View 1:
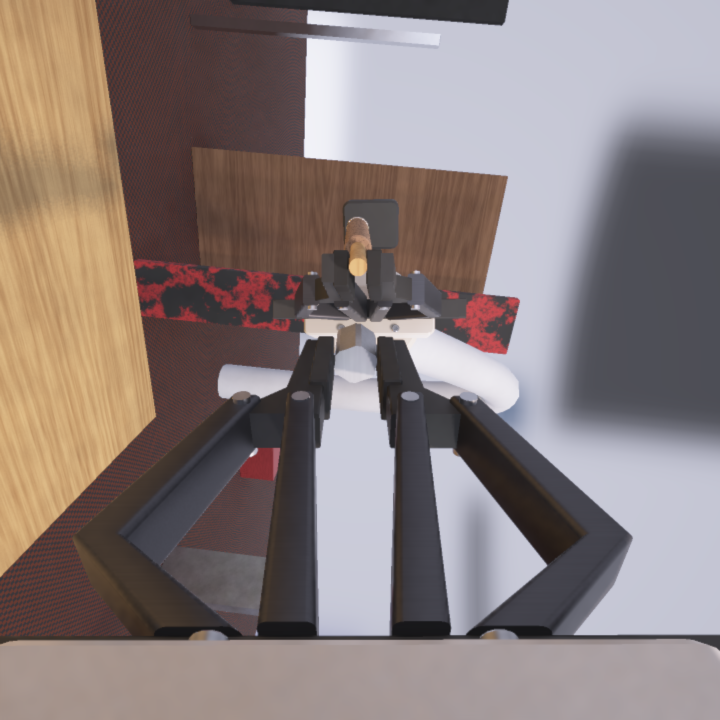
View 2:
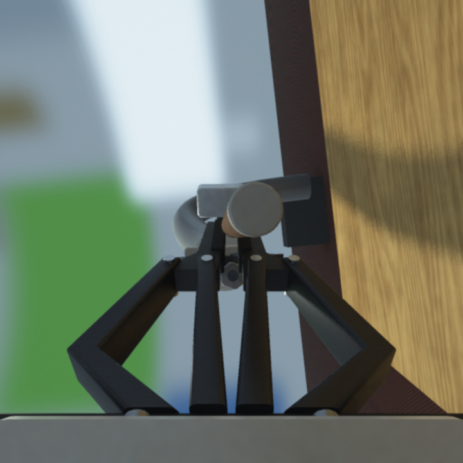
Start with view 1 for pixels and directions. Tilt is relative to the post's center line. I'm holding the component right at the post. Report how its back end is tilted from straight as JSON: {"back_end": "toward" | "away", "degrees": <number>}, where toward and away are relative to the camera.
{"back_end": "away", "degrees": 9}

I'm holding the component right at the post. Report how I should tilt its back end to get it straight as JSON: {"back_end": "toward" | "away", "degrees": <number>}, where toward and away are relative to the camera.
{"back_end": "toward", "degrees": 9}

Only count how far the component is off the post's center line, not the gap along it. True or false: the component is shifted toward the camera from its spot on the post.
False

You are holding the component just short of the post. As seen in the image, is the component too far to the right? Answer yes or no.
No

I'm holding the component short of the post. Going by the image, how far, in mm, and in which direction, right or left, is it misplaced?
1.0 mm, left

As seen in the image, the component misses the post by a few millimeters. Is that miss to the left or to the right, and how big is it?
To the left, 1.0 mm
